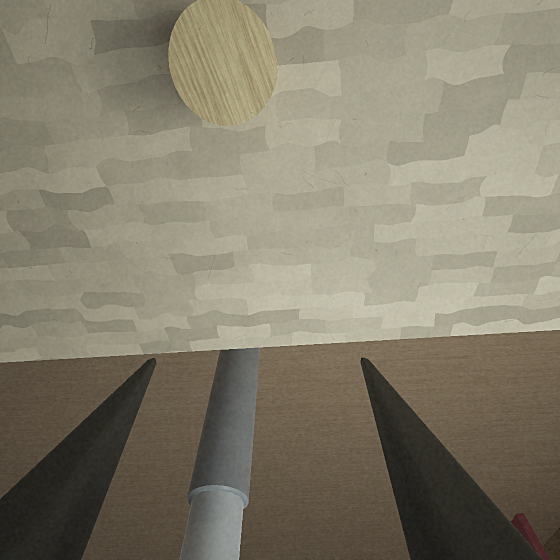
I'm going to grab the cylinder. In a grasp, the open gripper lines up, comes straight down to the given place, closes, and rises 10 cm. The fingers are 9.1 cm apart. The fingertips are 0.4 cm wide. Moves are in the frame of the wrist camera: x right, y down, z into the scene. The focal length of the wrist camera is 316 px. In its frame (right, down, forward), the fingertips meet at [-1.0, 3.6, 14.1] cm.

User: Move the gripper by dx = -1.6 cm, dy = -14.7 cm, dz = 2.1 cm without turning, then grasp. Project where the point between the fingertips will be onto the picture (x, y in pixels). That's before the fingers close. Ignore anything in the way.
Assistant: [230, 63]

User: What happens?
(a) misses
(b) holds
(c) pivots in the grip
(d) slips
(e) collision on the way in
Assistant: b
